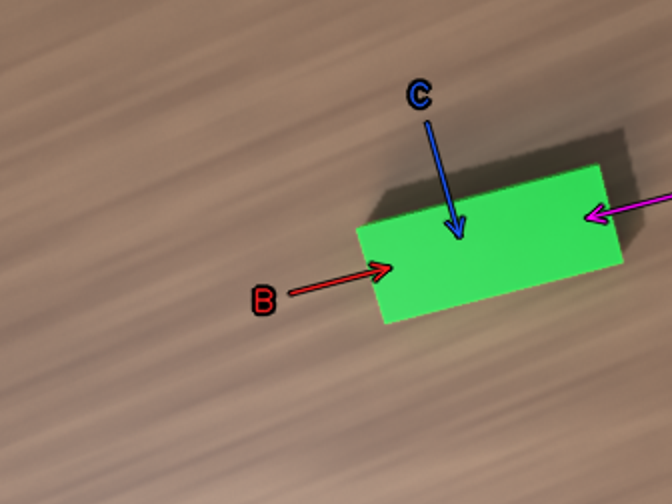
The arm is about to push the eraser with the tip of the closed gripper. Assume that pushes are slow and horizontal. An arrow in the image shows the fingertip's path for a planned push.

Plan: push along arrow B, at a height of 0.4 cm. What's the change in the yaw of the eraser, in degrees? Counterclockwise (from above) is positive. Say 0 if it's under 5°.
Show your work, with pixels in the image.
The push goes from (290, 293) to (388, 268).
In the image, it goes mostly right.
The center of mass is at (492, 242).
The push's line passes through the center of mass.
Pushing right, through the center of mass, slides it with almost no turn.
Answer: 0
